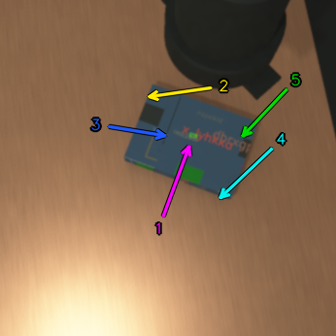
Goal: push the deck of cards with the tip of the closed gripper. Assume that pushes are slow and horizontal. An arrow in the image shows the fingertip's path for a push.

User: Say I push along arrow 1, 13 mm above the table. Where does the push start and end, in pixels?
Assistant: From [163, 215] to [188, 146]

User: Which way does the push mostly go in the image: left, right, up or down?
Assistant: up

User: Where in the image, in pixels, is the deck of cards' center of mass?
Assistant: [190, 141]

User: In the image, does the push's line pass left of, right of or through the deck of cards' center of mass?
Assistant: Through it

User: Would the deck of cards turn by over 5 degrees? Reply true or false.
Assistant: false
